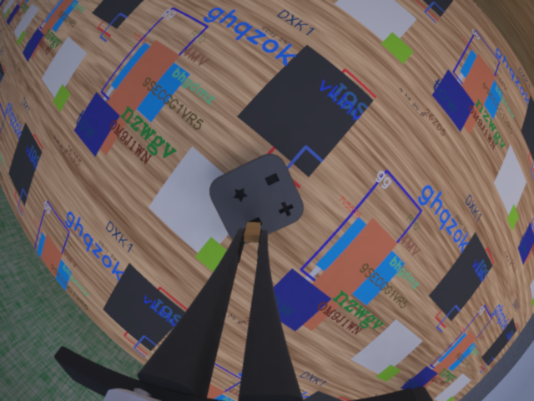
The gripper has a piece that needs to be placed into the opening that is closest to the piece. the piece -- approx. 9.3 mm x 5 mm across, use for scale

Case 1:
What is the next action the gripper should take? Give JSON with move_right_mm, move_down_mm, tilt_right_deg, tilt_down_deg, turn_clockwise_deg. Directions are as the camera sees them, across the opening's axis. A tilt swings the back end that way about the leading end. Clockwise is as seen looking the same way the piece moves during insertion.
{"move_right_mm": -0.2, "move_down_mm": 0.0, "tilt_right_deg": -2, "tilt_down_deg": -5, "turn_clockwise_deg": -28}
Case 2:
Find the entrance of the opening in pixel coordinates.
(254, 223)
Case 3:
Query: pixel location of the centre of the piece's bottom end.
(253, 225)
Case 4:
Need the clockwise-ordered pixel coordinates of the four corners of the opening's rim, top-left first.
(245, 222), (258, 216), (262, 224), (249, 230)
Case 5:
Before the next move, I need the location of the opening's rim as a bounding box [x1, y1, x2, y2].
[245, 216, 262, 230]
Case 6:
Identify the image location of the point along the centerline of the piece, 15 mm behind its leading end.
(252, 232)
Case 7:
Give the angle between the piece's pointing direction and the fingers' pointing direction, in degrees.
7
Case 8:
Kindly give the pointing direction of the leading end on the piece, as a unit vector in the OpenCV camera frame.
[-0.01, -0.20, 0.98]
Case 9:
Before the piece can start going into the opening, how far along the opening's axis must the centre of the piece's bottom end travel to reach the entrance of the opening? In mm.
Unclear from nearly end-on: about 0 to 17 mm. A side view would settle it.
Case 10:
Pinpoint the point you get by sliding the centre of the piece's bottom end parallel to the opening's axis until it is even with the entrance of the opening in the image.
(254, 223)
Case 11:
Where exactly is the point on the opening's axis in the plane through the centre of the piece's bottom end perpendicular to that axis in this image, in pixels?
(253, 225)
